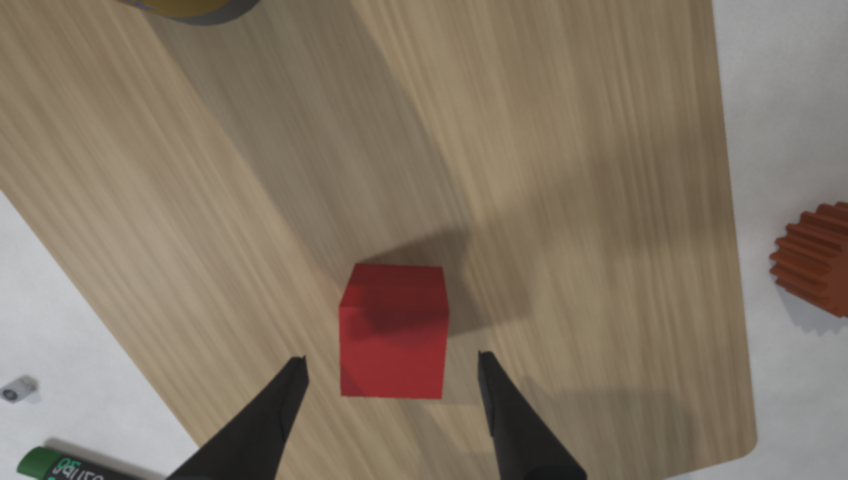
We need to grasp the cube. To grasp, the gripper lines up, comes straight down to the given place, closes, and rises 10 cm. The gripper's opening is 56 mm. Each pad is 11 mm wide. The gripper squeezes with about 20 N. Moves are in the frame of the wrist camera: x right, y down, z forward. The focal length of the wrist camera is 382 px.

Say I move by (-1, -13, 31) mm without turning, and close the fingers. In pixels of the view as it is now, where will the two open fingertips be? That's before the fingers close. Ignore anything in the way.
(328, 310) and (463, 306)

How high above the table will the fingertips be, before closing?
20 mm

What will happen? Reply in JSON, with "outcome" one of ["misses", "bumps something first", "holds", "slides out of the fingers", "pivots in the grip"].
{"outcome": "holds"}
